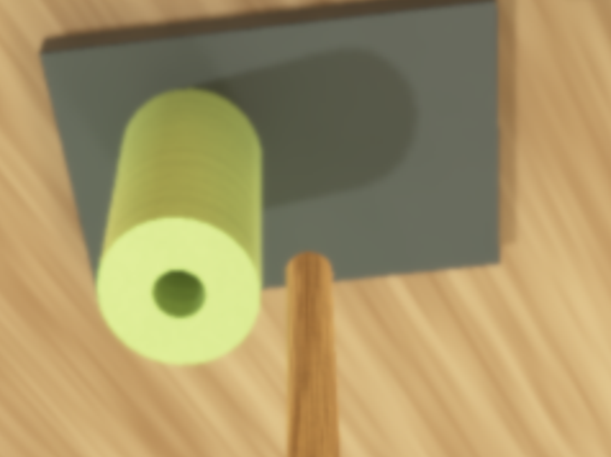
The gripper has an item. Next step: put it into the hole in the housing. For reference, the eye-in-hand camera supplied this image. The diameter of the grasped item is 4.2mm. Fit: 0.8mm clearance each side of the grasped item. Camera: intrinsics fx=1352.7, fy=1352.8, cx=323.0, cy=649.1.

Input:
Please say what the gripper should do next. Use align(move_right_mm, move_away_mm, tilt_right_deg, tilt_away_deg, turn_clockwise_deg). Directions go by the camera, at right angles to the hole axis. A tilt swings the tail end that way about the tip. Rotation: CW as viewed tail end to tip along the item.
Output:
align(-12.8, 12.6, 0, -1, 0)
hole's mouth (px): (179, 294)
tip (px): (308, 272)
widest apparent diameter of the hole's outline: 55 px
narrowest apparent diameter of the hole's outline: 48 px
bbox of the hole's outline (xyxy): [151, 269, 206, 318]
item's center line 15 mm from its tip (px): (311, 364)
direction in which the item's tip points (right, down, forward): [-0.02, -0.71, 0.70]
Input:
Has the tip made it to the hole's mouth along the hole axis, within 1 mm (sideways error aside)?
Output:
no
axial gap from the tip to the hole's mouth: 17.4 mm
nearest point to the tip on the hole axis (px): (170, 382)
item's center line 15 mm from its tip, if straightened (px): (312, 360)
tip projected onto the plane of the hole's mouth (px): (305, 188)
